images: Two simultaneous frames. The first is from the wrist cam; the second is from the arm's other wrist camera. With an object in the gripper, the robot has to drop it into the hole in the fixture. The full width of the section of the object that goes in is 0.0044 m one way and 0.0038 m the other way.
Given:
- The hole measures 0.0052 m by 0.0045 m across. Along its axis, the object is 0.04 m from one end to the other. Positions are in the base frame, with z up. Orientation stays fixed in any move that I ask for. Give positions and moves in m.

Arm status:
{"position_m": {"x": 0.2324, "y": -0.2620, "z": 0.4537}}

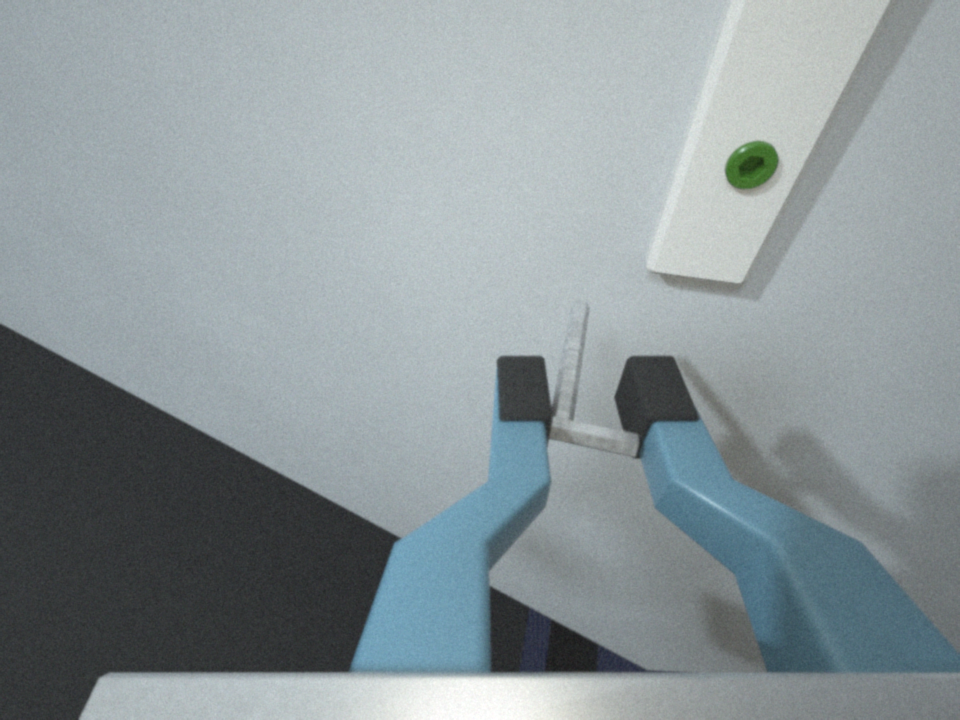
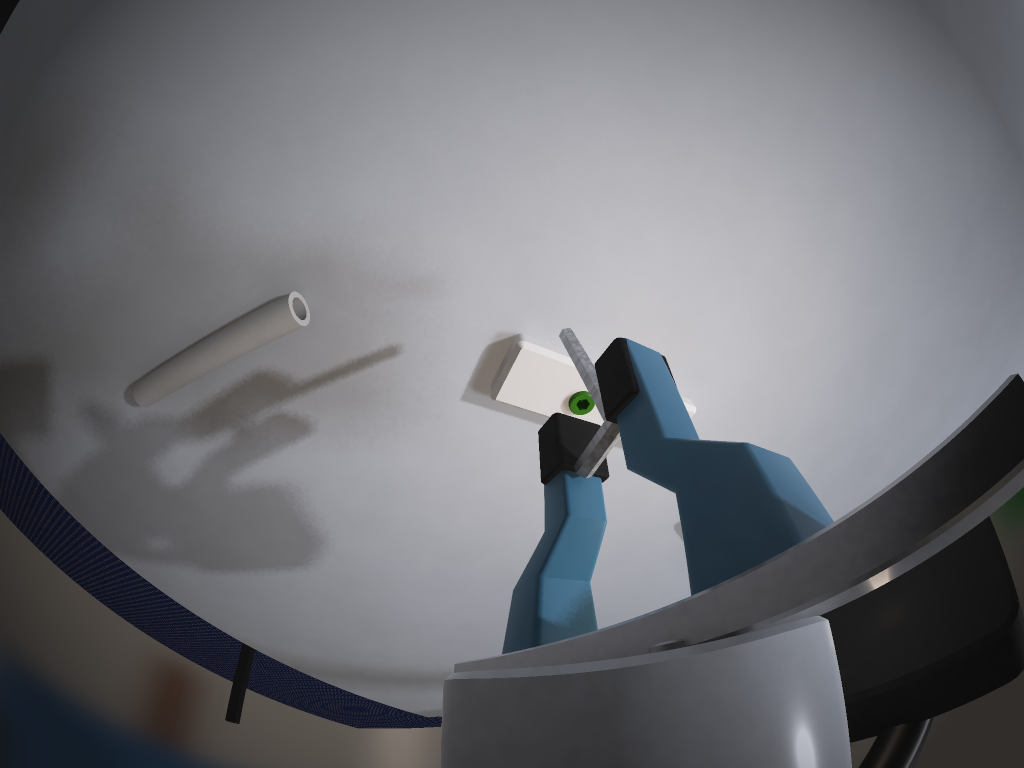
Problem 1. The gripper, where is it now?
{"x": 0.2324, "y": -0.2620, "z": 0.4537}
